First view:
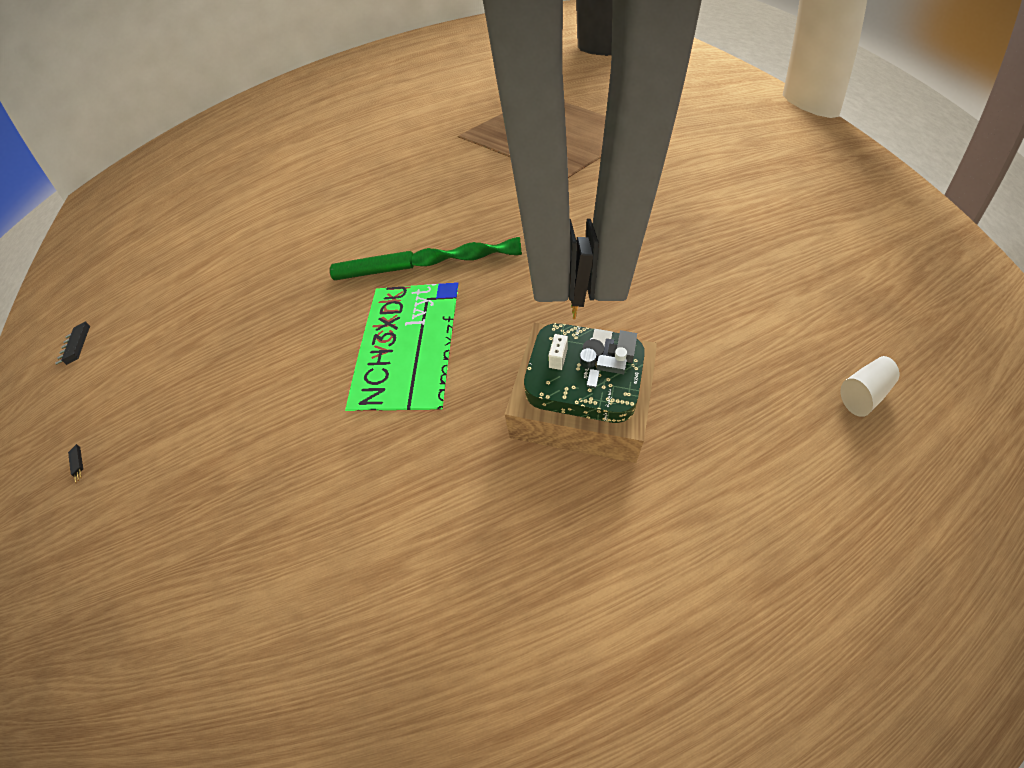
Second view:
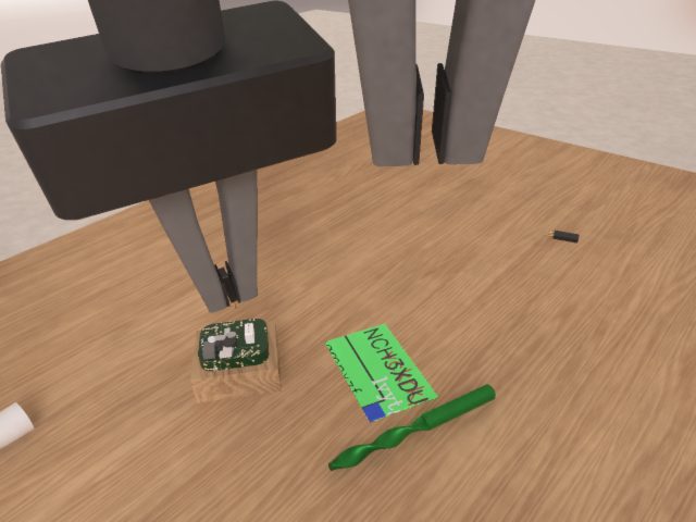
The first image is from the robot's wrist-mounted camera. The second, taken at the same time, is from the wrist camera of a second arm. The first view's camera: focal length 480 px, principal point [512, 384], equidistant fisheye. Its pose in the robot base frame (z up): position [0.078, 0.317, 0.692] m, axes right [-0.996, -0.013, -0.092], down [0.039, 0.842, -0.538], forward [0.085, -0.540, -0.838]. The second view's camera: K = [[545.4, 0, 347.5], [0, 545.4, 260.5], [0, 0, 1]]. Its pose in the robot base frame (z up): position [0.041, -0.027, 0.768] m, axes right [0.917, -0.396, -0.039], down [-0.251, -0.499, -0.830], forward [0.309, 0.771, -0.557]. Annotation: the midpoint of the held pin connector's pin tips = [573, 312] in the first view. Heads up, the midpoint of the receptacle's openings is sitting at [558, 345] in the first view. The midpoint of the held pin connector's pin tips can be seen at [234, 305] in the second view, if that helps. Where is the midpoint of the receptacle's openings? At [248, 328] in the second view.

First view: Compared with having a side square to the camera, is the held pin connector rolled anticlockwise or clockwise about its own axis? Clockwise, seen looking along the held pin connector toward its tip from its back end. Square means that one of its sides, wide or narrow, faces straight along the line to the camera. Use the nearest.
Anticlockwise
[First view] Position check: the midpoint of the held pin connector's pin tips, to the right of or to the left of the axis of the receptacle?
Right
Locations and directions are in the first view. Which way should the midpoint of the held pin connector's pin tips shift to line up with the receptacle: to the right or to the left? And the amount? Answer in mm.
Left, 5 mm
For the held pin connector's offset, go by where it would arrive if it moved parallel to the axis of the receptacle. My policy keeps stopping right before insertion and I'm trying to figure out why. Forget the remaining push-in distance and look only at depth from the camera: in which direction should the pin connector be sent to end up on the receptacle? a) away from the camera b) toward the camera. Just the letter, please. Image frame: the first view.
a
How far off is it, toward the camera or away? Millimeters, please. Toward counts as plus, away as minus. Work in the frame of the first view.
+1 mm
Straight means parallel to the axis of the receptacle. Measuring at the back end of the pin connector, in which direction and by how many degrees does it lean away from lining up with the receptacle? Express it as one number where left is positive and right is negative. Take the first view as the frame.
-7°
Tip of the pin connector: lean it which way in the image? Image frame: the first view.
Right
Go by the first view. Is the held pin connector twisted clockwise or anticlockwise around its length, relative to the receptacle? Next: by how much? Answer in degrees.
Anticlockwise, 17 degrees
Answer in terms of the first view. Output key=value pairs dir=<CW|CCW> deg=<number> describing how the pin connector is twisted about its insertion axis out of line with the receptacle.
dir=CCW deg=17
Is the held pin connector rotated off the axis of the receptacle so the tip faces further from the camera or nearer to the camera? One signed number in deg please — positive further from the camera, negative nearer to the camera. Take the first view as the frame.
-6
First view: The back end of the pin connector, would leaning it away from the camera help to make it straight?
No
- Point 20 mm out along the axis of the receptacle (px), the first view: [557, 305]
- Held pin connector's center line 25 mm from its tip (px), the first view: [584, 245]
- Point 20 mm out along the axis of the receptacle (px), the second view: [243, 301]
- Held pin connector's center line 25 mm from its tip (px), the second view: [222, 272]
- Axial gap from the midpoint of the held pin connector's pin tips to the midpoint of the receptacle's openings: 18 mm
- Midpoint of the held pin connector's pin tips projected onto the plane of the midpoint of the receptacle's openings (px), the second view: [239, 329]
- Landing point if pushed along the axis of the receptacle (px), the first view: [572, 347]
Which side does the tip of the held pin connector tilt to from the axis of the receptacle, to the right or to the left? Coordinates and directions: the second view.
Right
